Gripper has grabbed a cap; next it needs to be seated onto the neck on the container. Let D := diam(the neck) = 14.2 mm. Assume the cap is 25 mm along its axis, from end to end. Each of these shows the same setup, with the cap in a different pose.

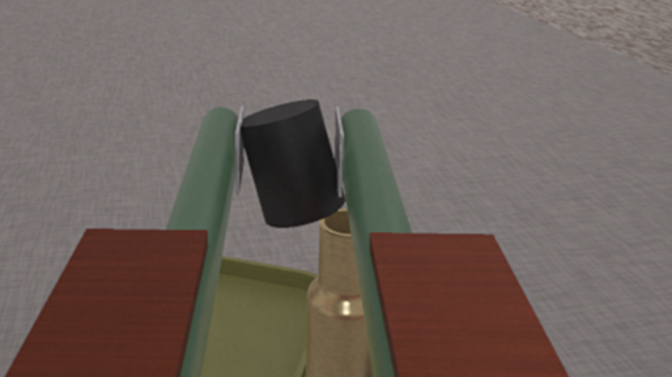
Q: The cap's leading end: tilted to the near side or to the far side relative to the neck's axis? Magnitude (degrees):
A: 9° to the near side
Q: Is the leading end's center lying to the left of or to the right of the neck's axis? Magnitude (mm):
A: 10.3 mm left
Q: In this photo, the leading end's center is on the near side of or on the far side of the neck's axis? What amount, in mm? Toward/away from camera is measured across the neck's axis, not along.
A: 9.7 mm to the near side

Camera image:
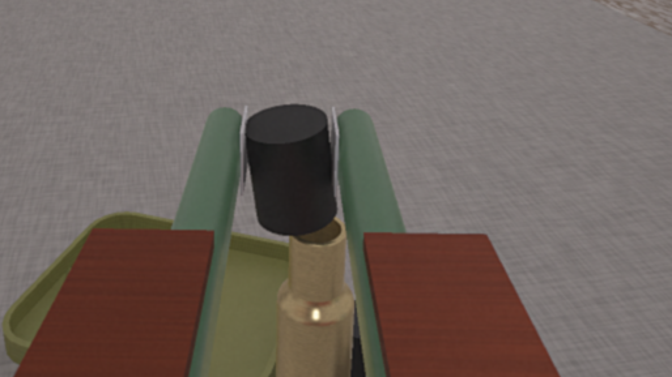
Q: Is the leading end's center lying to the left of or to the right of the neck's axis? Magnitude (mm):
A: 5.3 mm left
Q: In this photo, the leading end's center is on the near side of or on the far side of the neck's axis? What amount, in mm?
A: 0.2 mm to the far side

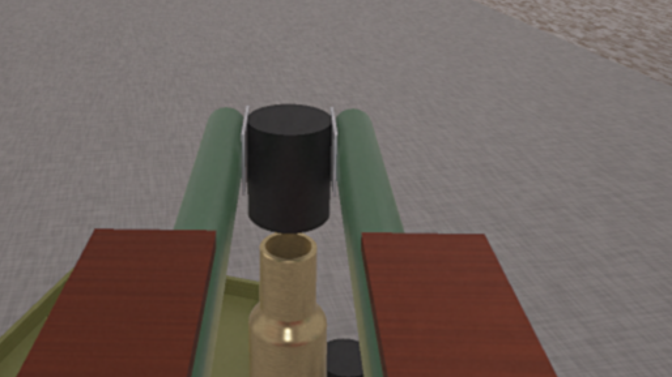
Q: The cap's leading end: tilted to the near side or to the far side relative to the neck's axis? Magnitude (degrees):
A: 0°
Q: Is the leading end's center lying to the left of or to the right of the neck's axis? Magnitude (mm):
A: 0.0 mm
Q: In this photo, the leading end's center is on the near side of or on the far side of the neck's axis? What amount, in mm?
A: 0.0 mm

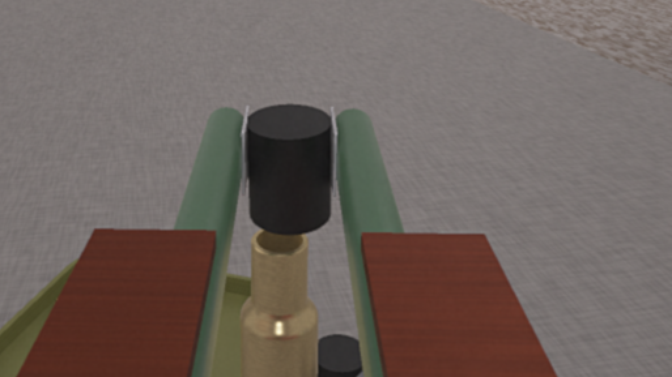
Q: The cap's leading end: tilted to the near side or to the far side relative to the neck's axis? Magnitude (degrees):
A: 3° to the far side
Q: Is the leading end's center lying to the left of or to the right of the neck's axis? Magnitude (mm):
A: 2.5 mm right
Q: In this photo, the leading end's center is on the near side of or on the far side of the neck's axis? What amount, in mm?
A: 0.1 mm to the near side

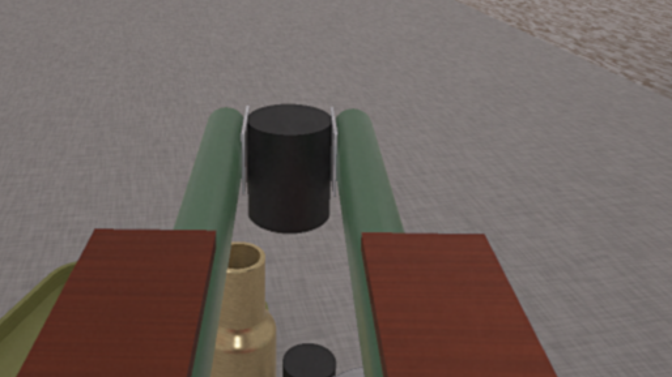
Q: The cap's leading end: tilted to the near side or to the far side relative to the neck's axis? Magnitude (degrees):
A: 0°
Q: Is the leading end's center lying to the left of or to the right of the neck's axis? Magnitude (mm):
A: 12.7 mm right
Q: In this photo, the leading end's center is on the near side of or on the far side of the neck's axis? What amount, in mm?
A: 5.5 mm to the near side

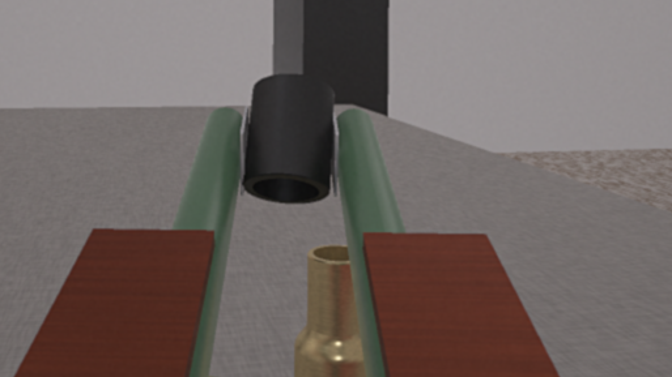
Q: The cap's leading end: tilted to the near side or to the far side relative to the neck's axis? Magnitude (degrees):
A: 32° to the near side
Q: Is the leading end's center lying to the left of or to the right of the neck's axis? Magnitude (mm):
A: 12.0 mm left
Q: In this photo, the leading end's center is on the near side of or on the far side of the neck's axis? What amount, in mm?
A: 6.4 mm to the near side

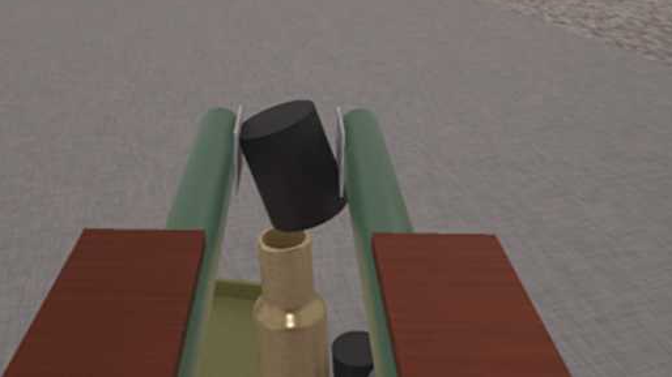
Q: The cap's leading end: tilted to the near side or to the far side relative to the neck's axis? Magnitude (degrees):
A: 2° to the near side
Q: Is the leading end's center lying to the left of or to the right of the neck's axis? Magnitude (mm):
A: 7.2 mm right
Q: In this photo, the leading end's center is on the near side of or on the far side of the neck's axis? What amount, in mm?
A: 12.1 mm to the near side

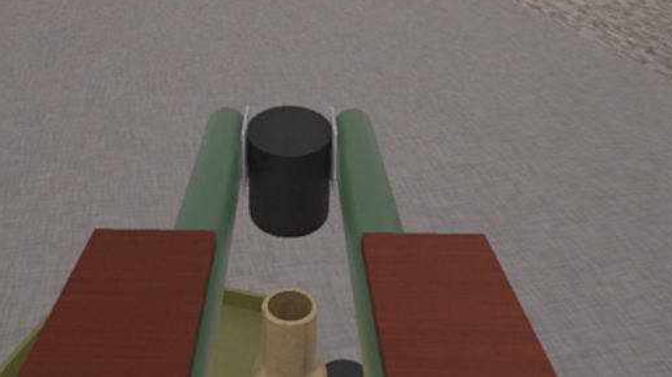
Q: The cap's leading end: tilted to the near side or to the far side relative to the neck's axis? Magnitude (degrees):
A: 11° to the far side
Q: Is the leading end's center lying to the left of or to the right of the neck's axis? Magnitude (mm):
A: 0.5 mm left
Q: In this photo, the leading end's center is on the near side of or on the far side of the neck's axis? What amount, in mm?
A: 3.5 mm to the far side
